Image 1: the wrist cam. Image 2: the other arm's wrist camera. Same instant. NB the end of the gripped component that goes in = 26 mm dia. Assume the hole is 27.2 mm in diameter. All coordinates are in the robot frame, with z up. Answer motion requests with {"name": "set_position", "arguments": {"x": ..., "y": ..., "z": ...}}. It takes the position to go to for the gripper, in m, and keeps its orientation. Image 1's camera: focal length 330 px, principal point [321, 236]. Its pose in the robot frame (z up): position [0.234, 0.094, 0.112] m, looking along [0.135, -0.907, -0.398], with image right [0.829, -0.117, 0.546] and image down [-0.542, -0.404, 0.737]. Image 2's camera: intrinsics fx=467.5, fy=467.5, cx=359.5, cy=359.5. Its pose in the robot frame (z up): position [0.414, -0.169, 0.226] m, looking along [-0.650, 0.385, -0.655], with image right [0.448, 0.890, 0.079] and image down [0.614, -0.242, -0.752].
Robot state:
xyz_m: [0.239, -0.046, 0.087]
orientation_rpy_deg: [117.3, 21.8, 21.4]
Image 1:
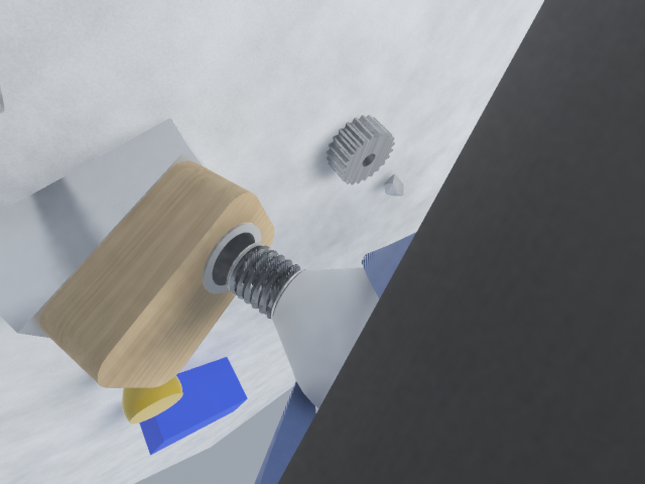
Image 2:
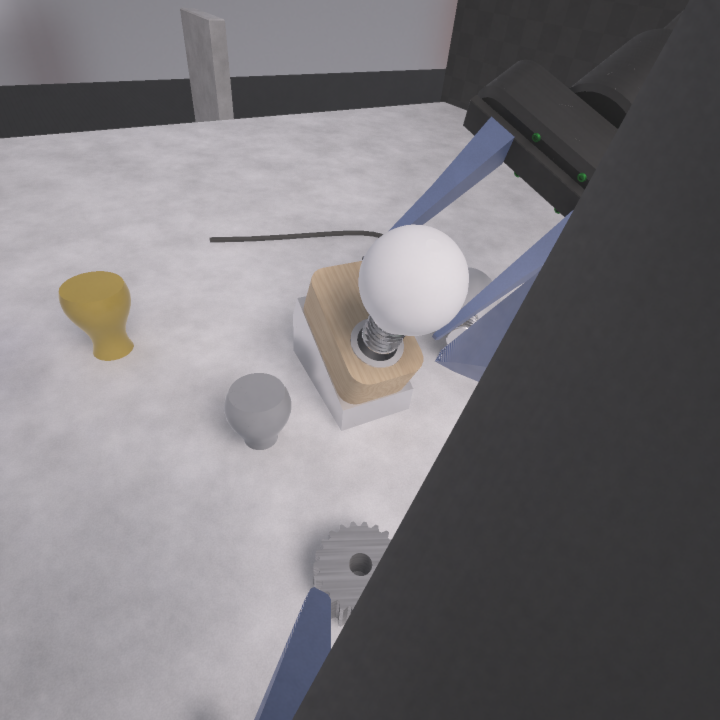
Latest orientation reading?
[117.3, 21.8, 21.4]
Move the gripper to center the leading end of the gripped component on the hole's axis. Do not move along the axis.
{"name": "set_position", "arguments": {"x": 0.239, "y": -0.046, "z": 0.087}}
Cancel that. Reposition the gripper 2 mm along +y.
{"name": "set_position", "arguments": {"x": 0.239, "y": -0.044, "z": 0.087}}
